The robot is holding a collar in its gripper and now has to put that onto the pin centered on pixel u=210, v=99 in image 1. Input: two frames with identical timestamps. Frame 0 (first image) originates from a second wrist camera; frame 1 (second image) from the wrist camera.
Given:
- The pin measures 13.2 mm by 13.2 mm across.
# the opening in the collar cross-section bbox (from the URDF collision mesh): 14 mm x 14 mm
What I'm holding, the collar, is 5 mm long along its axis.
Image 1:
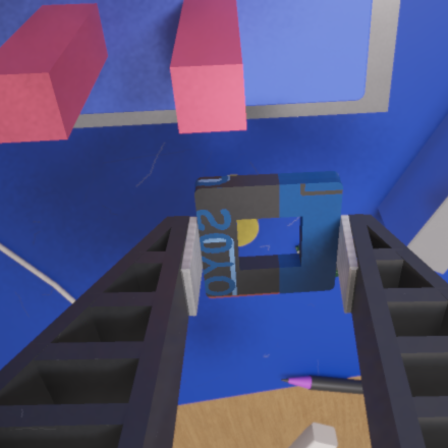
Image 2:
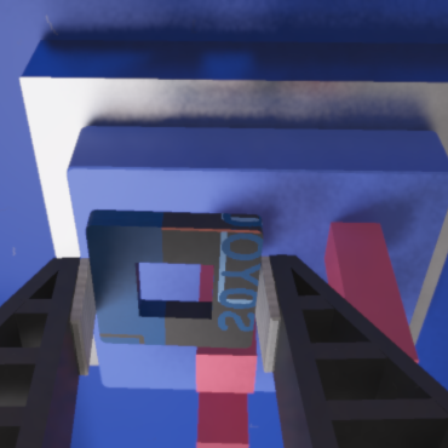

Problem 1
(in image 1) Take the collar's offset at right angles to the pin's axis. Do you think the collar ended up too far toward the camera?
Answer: No

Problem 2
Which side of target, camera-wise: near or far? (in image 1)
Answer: Far.

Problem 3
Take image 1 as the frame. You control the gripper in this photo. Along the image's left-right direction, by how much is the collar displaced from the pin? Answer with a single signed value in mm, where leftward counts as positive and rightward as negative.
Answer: -10 mm
